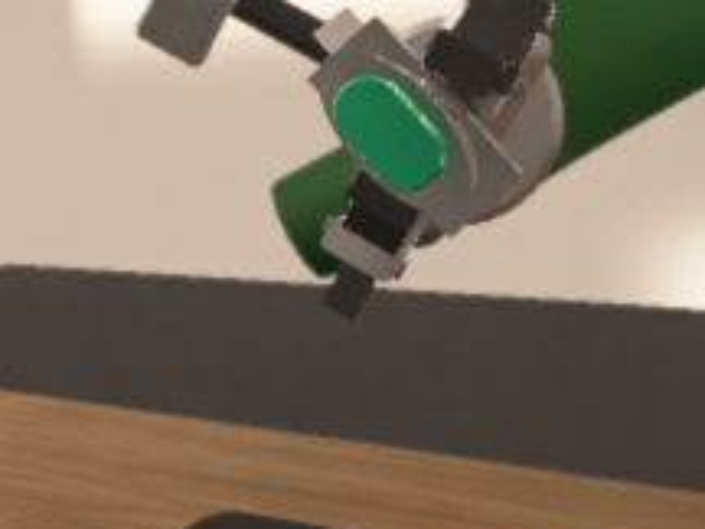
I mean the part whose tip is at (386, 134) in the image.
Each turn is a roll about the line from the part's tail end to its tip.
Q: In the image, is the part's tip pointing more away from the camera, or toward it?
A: Toward
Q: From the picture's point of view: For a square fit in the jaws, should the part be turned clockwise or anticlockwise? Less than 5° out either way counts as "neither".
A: Anticlockwise
